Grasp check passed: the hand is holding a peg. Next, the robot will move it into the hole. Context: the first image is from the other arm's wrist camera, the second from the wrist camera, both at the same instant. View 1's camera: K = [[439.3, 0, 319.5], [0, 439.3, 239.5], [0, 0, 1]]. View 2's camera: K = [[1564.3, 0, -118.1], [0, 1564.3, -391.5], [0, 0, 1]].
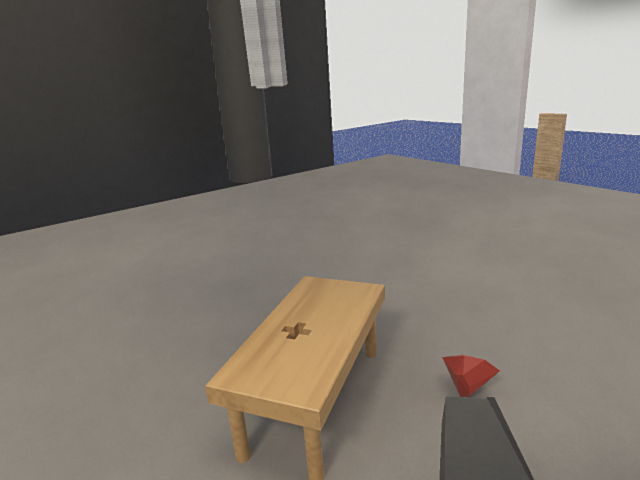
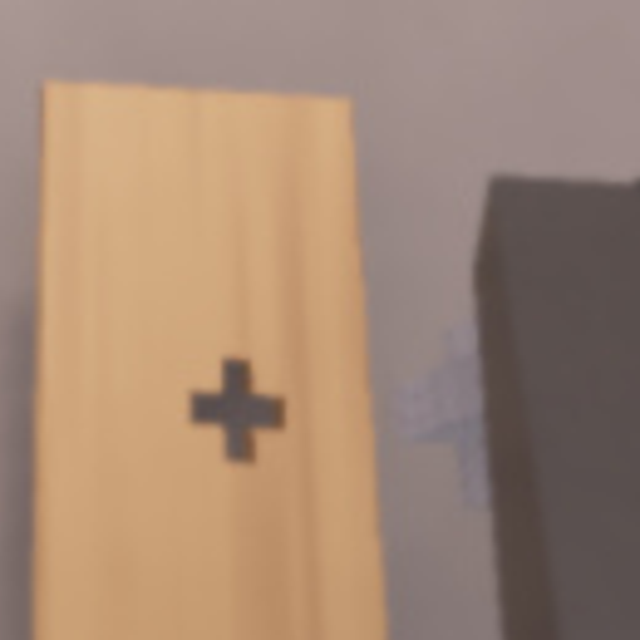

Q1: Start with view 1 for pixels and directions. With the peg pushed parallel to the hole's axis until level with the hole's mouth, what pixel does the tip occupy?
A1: [294, 332]
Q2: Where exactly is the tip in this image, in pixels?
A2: [269, 85]
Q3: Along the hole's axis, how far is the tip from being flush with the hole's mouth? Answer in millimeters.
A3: 85 mm
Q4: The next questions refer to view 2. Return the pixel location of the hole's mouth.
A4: [237, 410]
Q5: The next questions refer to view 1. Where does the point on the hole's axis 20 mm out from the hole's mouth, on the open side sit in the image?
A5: [291, 281]
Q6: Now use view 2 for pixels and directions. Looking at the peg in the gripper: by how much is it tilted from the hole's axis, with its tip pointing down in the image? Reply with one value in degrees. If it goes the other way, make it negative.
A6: 6
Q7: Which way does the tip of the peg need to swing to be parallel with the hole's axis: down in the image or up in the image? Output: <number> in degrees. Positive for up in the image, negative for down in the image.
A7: 6
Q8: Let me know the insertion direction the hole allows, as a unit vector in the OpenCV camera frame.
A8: [0.02, 0.44, 0.90]
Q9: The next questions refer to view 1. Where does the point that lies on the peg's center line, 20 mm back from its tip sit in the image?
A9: [260, 8]
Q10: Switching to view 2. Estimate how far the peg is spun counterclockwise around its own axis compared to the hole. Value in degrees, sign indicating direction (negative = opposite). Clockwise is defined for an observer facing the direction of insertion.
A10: 0
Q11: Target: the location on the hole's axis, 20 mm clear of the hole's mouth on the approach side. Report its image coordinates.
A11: [273, 415]
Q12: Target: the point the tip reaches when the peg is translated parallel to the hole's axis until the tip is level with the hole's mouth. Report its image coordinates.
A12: [237, 397]
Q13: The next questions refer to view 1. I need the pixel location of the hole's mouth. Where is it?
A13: [296, 330]
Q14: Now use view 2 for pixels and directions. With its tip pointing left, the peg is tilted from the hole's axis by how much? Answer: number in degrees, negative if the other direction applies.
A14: -2
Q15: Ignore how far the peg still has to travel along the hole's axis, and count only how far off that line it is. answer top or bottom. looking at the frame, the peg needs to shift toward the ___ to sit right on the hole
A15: bottom
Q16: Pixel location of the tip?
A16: [474, 420]
